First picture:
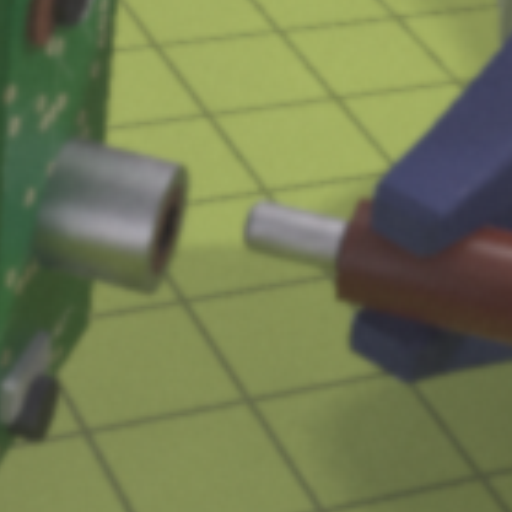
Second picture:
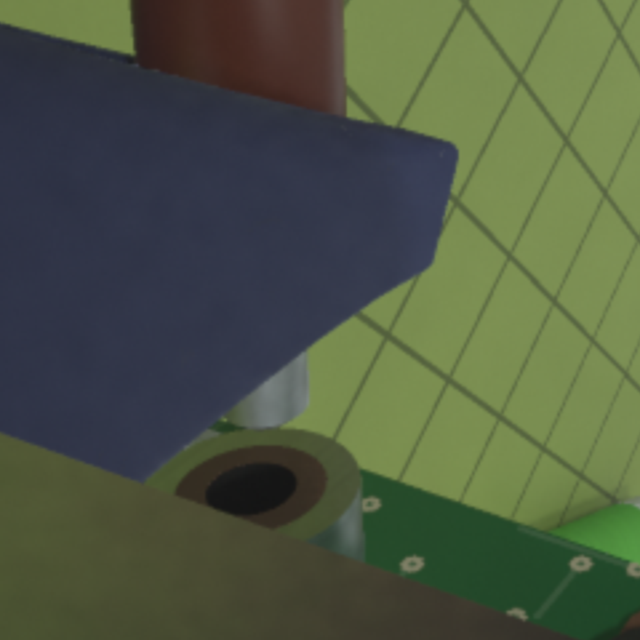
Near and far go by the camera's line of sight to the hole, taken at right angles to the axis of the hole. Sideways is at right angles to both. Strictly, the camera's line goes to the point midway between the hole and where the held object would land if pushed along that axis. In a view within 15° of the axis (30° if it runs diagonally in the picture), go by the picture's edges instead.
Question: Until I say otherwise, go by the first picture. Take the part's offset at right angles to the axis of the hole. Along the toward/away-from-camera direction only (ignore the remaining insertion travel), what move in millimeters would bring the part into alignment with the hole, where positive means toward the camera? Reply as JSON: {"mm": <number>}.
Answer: {"mm": -0.7}
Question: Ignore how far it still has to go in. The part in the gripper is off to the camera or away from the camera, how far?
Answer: To the camera, 0.7 mm.
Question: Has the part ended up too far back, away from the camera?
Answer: No
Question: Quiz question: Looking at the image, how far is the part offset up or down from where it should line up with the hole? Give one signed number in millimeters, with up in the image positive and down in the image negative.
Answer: +2.8 mm
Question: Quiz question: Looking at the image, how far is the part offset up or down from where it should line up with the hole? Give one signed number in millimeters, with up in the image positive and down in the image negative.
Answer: +2.8 mm
